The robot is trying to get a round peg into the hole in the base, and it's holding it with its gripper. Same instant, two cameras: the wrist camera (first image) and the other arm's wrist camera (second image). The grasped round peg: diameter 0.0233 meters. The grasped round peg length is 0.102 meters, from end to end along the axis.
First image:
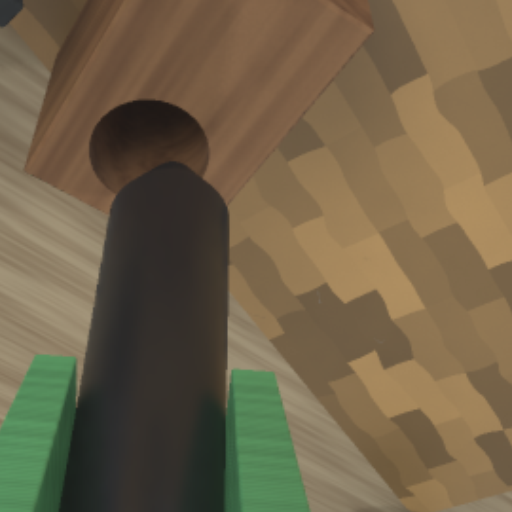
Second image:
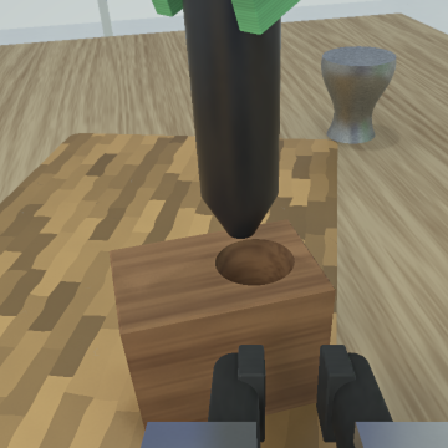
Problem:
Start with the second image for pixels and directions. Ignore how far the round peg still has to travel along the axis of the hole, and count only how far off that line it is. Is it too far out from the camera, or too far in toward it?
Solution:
Too far out from the camera, 4 mm.
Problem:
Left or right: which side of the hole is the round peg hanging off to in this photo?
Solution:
left
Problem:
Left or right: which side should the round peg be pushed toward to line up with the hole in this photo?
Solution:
right
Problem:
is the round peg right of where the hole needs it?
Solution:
no
